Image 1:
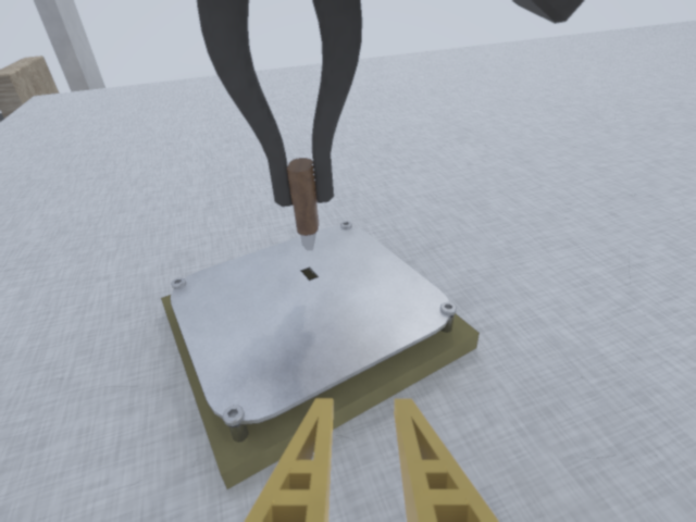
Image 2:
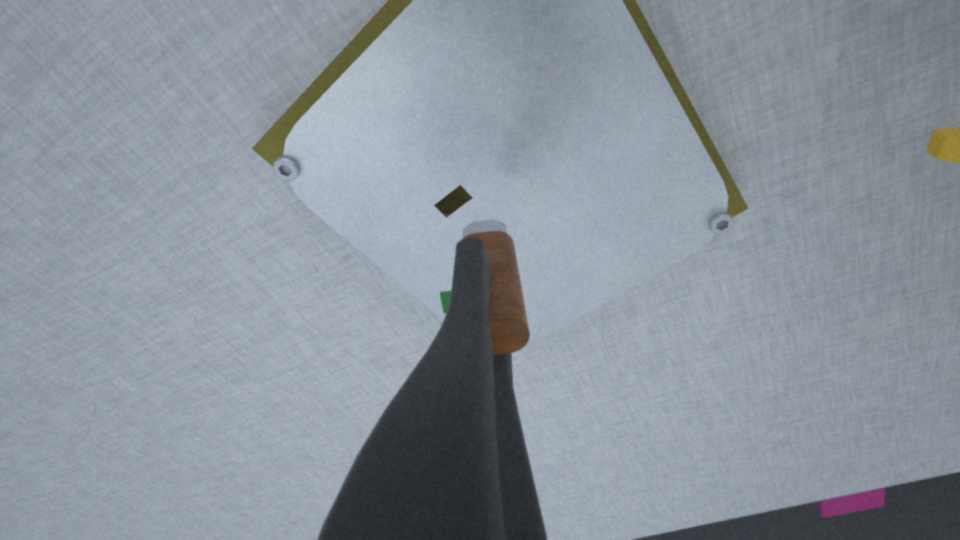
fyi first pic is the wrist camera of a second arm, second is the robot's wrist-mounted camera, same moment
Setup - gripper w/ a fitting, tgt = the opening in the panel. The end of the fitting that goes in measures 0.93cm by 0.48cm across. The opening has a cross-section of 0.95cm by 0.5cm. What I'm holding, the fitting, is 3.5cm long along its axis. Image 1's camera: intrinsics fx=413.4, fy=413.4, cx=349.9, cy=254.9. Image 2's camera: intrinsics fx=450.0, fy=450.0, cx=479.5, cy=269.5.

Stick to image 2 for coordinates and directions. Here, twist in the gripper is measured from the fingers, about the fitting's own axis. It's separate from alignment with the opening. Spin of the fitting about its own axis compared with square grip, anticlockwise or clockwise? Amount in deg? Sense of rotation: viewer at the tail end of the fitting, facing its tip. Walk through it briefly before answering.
Across its tip, its midline runs from (473, 226) to (494, 224)
Square in the fingers, that would run from (474, 227) to (494, 222)
So it's rolled about 10° clockwise
=> clockwise, 10°
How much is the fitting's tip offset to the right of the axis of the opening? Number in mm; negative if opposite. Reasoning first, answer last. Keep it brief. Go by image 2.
Tip at (484, 225), opening at (453, 201)
Gap along the axis ≈ 19.7 mm
Pushed straight in, it lands at (484, 185)
Its miss has a component of 30.0 px to the right
Scale that way ≈ 3.82 px/mm
Offset = 30.0 / 3.82 = 7.9 mm
=> +7.9
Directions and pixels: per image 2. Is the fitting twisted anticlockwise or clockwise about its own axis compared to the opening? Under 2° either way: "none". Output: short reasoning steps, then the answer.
Across its tip, its midline runs from (473, 226) to (494, 224)
Matched to the opening, that would run from (476, 231) to (492, 219)
So it's rolled about 34° clockwise
=> clockwise
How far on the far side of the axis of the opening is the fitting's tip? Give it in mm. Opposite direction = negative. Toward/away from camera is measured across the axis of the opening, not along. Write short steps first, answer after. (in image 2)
Image 2: tip at (484, 225), opening at (453, 201)
Image 1: tip at (310, 247), opening at (309, 273)
Let g be the gap along the axis, d the offset away from image 2's camera, and s the offset to the right in image 2
s ≈ 7.9 mm
In image 2 it looks 4.3 mm out along the axis: 0.47 g + 0.88 d - 0.06 s = 4.3
In image 1 it looks 10.3 mm out along the axis: 0.8 g + 0.22 d - 0.55 s = 10.3
Solving: g = 19.7 mm, d = -5.1 mm
=> -5.1
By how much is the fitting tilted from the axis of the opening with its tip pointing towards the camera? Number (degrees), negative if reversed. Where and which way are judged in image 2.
-1
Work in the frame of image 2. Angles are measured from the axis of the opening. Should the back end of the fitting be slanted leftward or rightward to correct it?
It should be slanted leftward.
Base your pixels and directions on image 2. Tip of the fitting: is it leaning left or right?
Left.
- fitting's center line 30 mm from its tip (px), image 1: (301, 178)
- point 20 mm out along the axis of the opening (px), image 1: (304, 235)
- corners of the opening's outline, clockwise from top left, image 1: (299, 270), (309, 266), (319, 277), (309, 281)
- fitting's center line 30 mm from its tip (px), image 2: (491, 315)
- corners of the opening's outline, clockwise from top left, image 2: (433, 205), (460, 184), (473, 197), (446, 218)
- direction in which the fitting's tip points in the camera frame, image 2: [-0.03, -0.59, 0.81]
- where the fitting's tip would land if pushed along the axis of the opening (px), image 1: (315, 285)
